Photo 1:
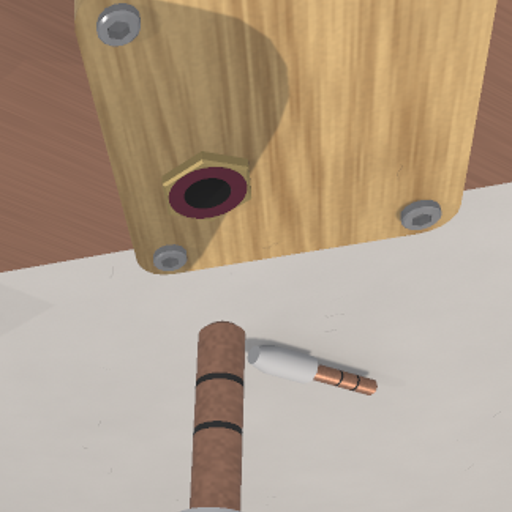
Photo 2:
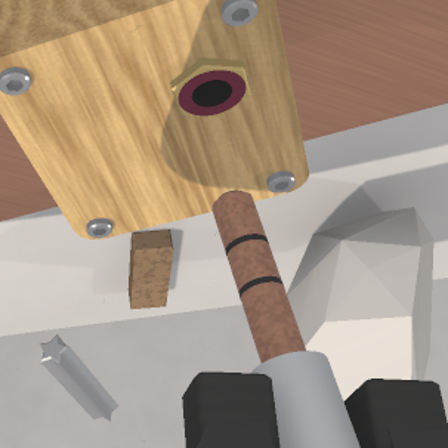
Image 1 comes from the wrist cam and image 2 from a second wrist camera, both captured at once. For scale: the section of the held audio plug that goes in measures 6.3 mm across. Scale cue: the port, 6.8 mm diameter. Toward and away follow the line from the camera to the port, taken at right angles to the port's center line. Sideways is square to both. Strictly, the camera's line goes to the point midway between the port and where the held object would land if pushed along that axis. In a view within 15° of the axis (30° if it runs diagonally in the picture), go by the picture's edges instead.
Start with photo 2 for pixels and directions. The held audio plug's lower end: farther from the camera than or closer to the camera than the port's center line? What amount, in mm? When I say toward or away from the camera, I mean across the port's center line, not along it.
2.3 mm closer
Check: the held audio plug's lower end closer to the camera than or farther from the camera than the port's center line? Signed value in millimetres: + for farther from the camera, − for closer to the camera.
-2.3
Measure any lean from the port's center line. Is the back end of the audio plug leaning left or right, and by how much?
Right, 5.7°
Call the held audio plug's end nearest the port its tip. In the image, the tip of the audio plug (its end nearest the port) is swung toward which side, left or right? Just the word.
left
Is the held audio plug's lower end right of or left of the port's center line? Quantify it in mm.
0.4 mm left
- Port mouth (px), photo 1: [207, 193]
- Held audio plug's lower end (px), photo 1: [221, 329]
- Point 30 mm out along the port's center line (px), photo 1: [221, 360]
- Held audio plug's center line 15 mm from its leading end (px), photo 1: [218, 421]
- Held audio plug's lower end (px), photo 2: [230, 199]
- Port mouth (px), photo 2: [211, 93]
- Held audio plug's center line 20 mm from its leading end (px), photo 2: [267, 308]
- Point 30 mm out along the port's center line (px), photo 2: [242, 242]
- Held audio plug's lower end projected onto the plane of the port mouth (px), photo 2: [207, 85]
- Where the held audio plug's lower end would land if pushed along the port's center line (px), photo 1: [210, 203]
